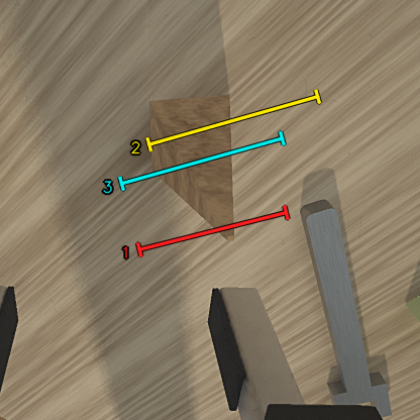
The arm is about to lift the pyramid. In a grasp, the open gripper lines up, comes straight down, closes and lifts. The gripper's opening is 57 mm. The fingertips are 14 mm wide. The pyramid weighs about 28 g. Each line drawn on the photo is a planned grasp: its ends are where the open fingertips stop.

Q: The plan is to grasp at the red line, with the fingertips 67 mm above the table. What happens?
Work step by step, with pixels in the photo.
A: Open fingertips: [139, 249] and [286, 212]
Way in: clear.
The fingers overlap it by 6 mm from their tips.
They meet a corner or a slope.
That's too steep for friction to hold.
Answer: It slips out as the fingers close.
